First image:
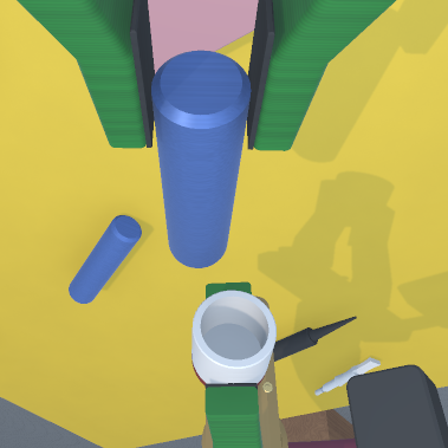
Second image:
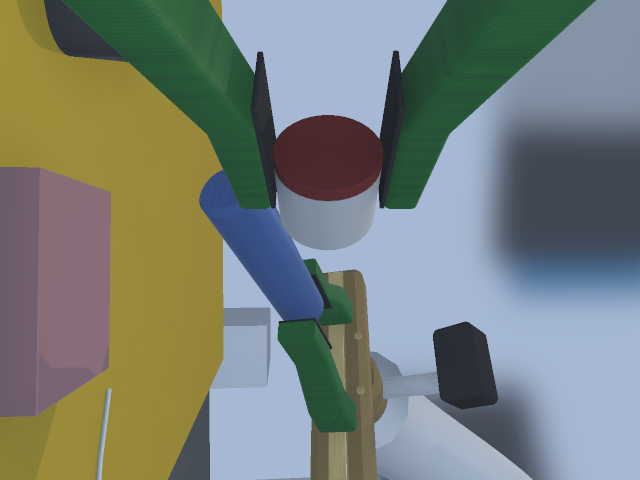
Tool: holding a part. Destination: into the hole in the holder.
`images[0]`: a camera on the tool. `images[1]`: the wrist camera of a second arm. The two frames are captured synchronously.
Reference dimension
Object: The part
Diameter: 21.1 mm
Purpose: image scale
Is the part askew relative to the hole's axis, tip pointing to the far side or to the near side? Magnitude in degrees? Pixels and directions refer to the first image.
13° to the far side
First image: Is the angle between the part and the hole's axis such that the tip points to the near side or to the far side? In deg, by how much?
13° to the far side
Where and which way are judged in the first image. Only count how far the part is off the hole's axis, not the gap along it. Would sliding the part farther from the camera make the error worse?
Yes
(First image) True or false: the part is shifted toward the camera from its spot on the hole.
False
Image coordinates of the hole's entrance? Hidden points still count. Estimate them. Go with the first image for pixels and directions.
(234, 326)
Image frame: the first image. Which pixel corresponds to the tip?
(197, 242)
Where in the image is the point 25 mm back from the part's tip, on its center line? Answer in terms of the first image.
(198, 212)
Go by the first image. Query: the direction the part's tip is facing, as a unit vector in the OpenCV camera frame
[0.01, 0.48, 0.87]
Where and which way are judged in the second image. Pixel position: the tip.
(227, 186)
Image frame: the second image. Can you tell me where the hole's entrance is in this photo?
(327, 212)
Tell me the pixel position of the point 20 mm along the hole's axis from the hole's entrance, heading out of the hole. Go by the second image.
(326, 251)
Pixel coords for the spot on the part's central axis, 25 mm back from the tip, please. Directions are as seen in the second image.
(256, 232)
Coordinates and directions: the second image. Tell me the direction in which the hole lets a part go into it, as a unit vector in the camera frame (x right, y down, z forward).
[0.00, -0.58, -0.81]
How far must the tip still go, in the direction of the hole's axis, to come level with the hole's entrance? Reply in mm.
3 mm
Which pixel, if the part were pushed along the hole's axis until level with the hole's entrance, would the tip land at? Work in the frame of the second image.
(226, 180)
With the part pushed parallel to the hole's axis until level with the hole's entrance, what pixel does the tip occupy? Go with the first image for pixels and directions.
(197, 246)
